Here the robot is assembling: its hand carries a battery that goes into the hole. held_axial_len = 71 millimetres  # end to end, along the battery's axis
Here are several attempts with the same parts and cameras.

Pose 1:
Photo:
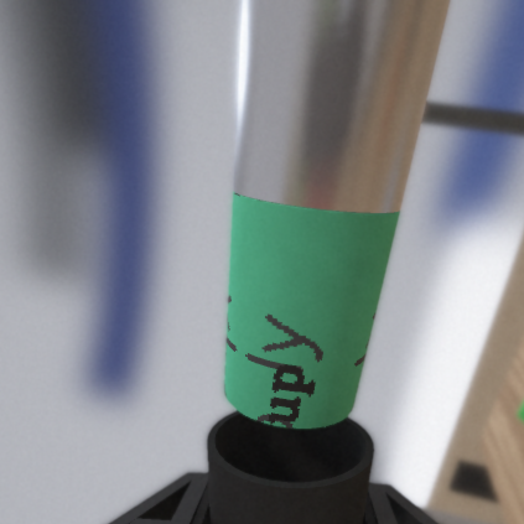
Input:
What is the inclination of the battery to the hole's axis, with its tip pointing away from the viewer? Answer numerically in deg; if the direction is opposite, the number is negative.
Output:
3
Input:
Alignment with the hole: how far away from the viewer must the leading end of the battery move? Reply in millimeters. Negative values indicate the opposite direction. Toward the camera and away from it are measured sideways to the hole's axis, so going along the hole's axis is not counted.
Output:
-4.9
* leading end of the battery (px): x=288, y=395

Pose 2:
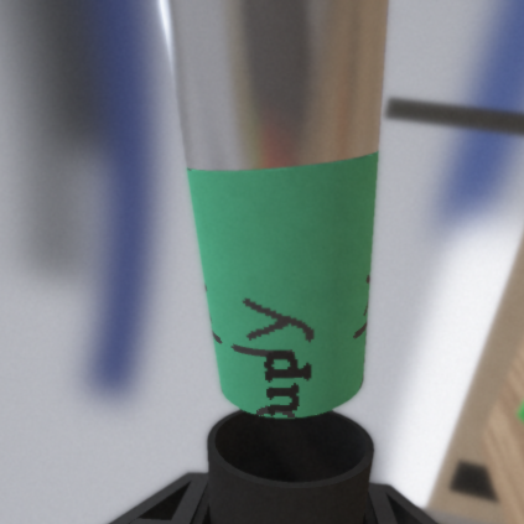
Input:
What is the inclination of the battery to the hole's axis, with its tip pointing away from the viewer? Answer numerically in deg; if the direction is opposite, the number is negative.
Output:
7
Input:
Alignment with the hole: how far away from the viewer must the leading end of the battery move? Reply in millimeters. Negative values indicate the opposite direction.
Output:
-0.8
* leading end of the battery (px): x=291, y=379
